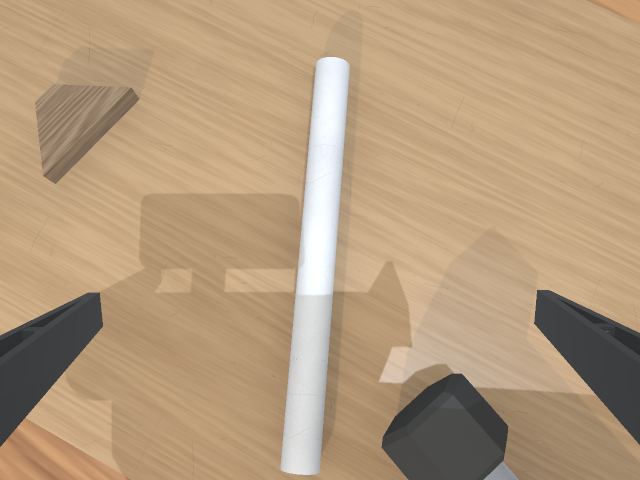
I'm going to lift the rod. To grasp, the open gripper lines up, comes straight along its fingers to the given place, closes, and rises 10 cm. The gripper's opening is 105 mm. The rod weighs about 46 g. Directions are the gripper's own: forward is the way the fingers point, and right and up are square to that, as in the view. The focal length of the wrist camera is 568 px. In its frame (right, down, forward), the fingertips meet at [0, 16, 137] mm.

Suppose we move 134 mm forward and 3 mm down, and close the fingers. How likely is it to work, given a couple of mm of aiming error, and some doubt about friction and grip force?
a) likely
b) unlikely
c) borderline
b
